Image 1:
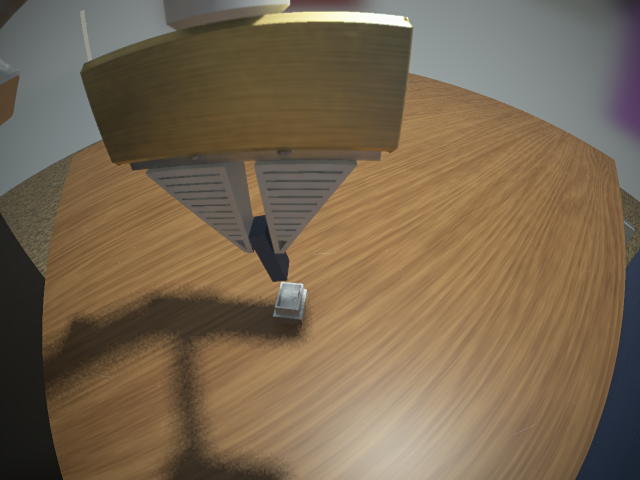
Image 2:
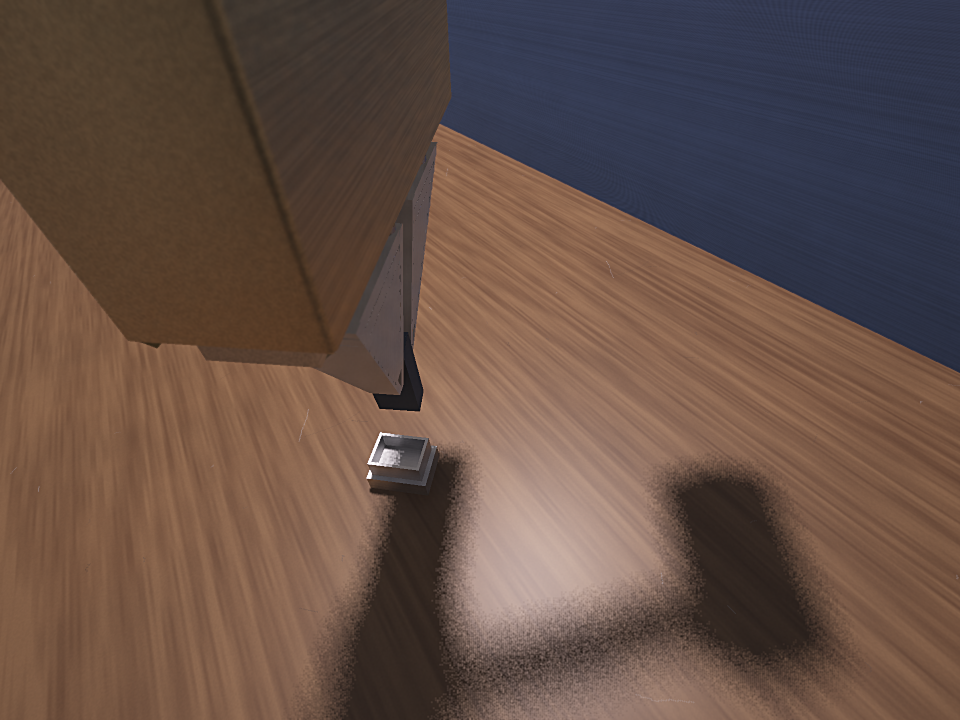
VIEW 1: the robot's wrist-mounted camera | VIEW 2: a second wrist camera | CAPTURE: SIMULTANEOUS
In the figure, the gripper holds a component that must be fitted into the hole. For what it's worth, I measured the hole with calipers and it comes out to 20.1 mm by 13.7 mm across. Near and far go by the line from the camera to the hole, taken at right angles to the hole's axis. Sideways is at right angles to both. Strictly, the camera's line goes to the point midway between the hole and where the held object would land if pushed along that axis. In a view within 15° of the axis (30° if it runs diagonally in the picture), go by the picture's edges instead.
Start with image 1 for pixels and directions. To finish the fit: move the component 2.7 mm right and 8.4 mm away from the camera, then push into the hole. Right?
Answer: Not yet. Swing the component's back end 12° right, pivoting on its tip. Roll it 5° clockwise, as seen from its back end. Then make that move, and guide it straight in.
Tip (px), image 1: [281, 270]
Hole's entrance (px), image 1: [289, 295]
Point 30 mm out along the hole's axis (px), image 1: [285, 266]
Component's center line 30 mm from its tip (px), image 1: [263, 235]
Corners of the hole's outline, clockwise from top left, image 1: [282, 283], [301, 285], [296, 308], [276, 306]
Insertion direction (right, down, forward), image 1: [0.00, 0.74, 0.67]
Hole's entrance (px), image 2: [398, 450]
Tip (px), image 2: [401, 399]
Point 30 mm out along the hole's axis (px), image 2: [382, 407]
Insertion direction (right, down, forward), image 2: [0.07, 0.70, 0.71]
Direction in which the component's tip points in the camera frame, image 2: [0.02, 0.54, 0.84]
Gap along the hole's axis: 35.8 mm
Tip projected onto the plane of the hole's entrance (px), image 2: [418, 453]
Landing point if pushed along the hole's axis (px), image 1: [286, 305]
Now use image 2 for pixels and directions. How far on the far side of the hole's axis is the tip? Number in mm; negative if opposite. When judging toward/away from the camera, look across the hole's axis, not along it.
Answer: -4.7
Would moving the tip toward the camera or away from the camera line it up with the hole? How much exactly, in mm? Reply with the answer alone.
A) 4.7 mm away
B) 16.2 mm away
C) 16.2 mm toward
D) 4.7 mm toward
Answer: A
